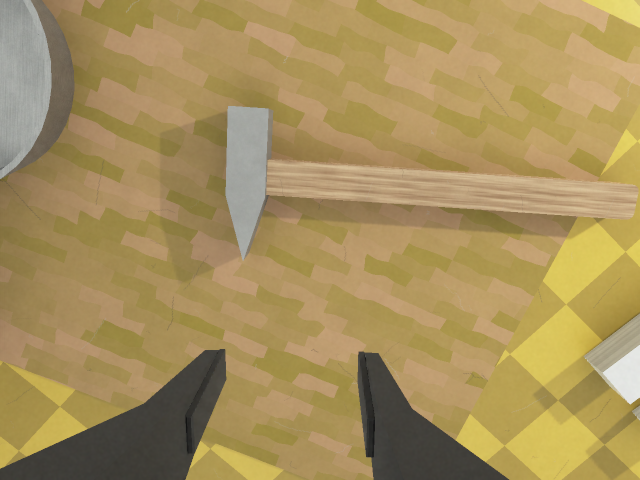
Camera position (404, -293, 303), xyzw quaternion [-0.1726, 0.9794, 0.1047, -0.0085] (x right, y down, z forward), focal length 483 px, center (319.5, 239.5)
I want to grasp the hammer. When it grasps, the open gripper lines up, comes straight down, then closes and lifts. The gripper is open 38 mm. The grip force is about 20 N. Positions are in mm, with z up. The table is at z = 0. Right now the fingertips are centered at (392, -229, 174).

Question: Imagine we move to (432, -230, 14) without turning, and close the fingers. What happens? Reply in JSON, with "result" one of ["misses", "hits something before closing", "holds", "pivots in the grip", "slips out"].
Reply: {"result": "holds"}

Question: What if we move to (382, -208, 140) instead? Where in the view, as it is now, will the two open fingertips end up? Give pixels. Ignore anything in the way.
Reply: (253, 377) and (357, 379)

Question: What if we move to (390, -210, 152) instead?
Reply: (228, 383) and (340, 385)

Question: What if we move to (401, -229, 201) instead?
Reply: (167, 403) and (329, 406)

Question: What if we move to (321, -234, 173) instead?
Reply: (459, 422) and (588, 425)
